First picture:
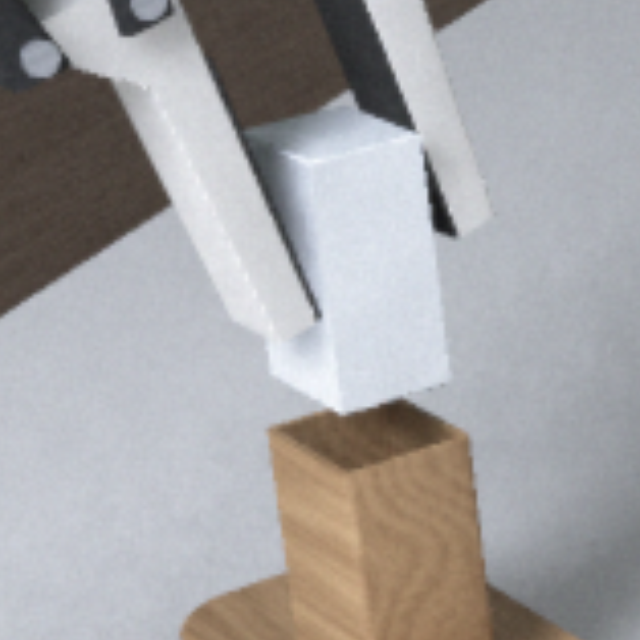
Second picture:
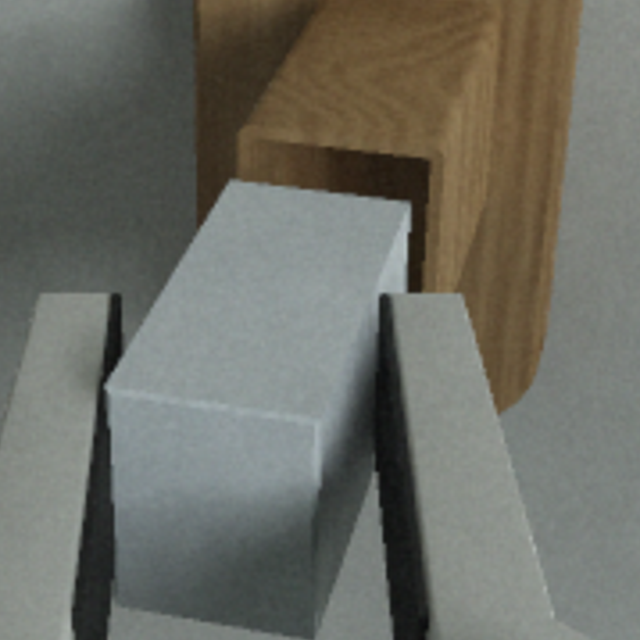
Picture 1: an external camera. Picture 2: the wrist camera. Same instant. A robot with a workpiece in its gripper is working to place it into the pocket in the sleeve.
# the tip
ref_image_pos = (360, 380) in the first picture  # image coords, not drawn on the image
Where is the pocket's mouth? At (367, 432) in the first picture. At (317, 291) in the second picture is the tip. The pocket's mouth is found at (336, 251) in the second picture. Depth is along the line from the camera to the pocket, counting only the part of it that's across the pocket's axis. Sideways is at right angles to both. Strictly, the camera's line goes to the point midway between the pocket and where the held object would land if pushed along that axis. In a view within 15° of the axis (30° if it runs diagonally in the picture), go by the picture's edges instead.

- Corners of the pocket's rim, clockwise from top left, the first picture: (275, 428), (384, 394), (460, 436), (348, 472)
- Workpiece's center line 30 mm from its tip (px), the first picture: (332, 168)
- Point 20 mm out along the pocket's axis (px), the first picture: (349, 293)
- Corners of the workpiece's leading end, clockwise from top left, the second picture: (231, 178), (410, 200), (399, 400), (232, 375)
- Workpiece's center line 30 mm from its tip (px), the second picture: (229, 482)
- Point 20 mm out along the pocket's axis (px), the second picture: (284, 362)
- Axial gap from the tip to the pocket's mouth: 7.6 mm
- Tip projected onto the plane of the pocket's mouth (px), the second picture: (335, 252)
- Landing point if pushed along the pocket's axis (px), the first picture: (367, 432)
